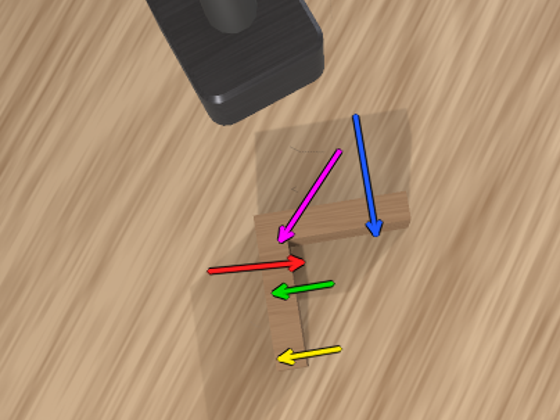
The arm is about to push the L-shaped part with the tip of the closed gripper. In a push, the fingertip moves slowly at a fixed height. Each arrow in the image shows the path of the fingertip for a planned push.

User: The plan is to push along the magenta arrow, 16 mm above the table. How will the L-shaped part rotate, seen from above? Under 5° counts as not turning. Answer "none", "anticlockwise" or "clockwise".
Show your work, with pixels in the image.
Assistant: The push goes from (339, 151) to (280, 240).
In the image, it goes mostly down.
The center of mass is at (311, 259).
The push's line passes left of the center of mass.
Pushing down, left of the center of mass, turns it counterclockwise.
Answer: anticlockwise
